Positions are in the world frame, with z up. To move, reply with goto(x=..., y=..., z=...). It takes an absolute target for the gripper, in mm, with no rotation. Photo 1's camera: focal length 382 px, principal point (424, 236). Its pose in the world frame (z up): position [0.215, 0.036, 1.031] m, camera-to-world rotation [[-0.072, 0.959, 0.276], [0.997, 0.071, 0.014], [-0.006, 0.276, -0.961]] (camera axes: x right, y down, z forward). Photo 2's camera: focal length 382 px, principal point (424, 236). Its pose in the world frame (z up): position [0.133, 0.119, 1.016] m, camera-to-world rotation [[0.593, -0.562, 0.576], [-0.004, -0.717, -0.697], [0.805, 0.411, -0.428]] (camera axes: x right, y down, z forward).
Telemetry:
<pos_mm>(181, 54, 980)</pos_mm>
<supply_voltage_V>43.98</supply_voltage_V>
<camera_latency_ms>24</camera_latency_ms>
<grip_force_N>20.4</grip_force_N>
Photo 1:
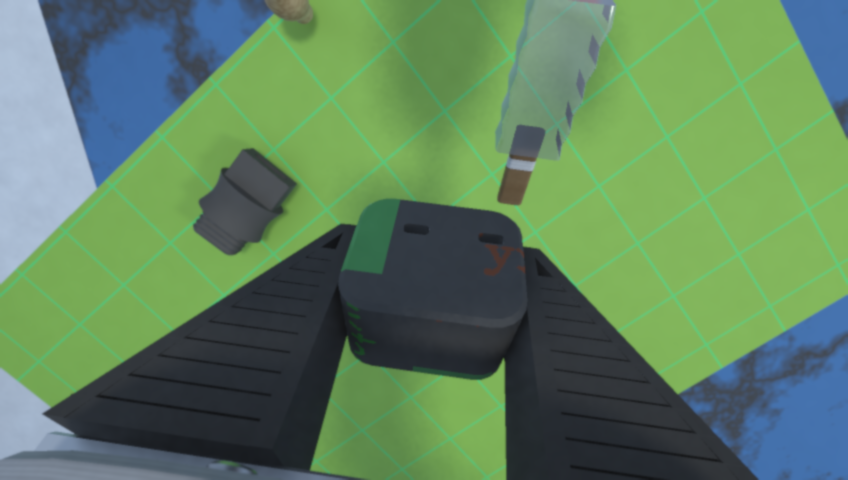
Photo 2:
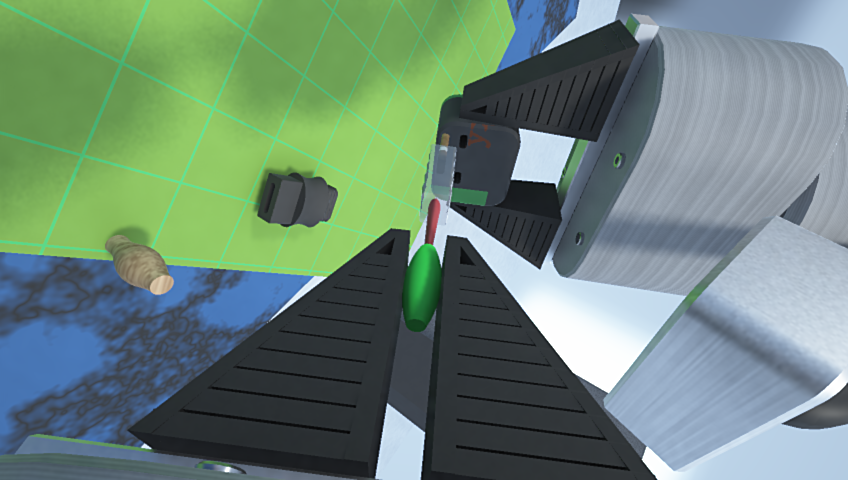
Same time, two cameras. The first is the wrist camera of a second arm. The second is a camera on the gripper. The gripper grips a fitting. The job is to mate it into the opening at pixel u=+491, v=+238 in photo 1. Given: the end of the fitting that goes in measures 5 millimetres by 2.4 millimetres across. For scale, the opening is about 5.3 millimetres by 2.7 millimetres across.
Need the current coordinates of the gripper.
(181, 54, 980)

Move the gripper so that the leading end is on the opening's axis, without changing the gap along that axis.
goto(x=184, y=51, z=985)
